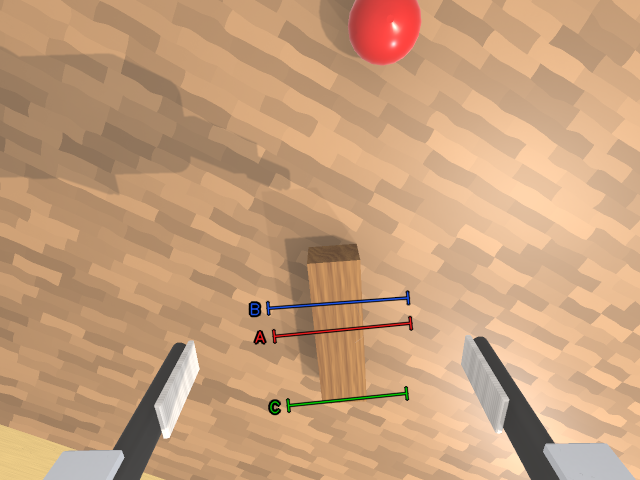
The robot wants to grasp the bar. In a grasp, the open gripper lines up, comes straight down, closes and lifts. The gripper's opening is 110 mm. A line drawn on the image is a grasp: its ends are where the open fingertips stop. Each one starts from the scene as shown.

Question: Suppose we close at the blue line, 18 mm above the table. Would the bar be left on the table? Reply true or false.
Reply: false

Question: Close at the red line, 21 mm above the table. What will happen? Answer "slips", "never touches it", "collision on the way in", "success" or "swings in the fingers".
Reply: success

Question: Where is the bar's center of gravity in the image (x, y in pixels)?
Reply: (338, 327)
